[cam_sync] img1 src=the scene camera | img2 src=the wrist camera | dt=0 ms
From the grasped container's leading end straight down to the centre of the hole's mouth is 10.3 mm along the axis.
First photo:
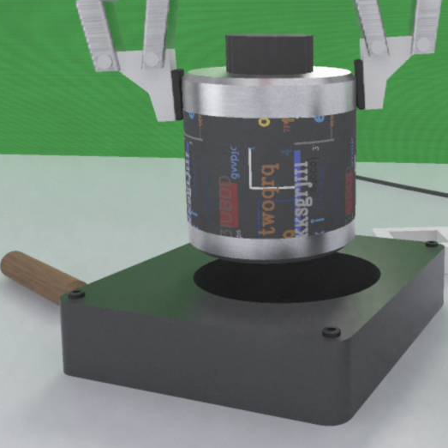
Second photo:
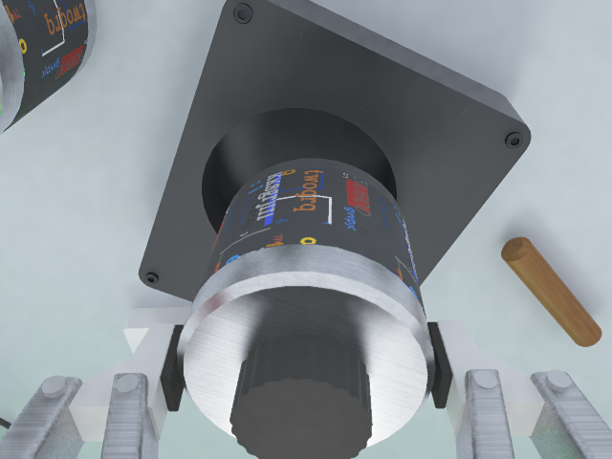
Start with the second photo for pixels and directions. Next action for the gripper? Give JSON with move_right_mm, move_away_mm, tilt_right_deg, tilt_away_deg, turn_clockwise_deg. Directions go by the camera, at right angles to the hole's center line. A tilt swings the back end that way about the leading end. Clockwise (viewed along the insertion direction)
{"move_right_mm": -6.3, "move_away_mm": -7.4, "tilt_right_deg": 0, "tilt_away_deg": 3, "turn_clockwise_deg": 0}
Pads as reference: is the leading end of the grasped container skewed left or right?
Right
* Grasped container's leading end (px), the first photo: (272, 238)
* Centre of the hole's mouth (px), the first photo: (288, 272)
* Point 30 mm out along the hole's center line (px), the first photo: (287, 187)
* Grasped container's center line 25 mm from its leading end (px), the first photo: (271, 168)
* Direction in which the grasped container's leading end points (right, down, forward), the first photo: [-0.01, 0.98, 0.21]
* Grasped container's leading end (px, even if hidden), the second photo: (314, 239)
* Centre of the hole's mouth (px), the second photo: (298, 200)
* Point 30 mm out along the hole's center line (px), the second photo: (291, 257)
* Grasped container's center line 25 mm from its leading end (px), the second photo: (310, 287)
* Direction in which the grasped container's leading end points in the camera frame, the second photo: [0.05, -0.53, 0.85]
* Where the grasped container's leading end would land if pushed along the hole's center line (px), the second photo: (315, 221)
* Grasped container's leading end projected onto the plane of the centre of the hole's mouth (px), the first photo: (273, 266)
